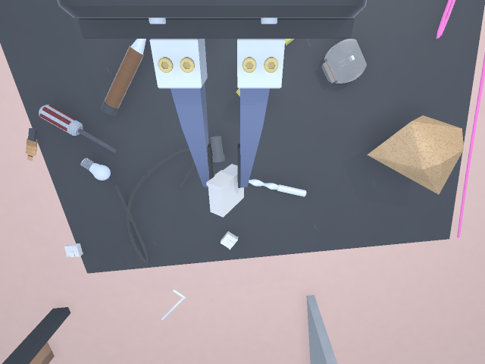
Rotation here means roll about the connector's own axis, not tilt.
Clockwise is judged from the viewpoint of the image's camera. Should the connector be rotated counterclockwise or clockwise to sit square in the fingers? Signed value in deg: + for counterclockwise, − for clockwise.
31.8
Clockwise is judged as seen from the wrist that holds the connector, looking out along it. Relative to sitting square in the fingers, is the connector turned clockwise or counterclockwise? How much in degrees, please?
31.8 deg clockwise
